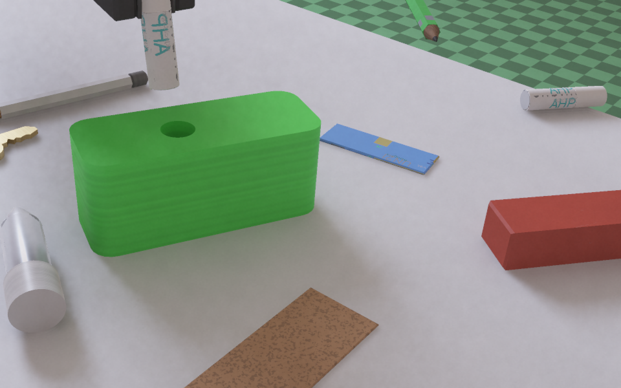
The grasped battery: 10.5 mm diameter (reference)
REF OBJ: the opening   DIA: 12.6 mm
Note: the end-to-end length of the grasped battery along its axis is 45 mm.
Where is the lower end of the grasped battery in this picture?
[164, 87]

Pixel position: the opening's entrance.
[177, 129]

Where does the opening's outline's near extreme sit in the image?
[178, 137]

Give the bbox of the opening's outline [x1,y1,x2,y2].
[160, 120, 195, 137]

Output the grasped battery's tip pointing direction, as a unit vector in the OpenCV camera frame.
[0.05, 0.93, 0.36]

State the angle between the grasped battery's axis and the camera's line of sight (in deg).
77.5°

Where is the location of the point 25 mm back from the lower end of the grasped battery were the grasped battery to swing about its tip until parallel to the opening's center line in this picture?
[162, 18]

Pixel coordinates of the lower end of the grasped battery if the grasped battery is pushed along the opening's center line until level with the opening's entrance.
[165, 128]

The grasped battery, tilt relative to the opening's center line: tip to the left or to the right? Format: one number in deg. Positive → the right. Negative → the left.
4.7

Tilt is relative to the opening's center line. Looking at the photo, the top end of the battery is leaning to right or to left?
left

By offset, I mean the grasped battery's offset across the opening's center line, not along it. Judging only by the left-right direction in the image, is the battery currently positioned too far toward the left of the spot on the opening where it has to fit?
Yes

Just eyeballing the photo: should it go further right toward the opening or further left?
It should go further right.

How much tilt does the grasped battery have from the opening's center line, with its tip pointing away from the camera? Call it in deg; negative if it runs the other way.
-13.1

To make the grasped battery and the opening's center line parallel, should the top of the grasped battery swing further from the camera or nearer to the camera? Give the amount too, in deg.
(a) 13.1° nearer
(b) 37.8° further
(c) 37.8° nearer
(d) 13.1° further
a
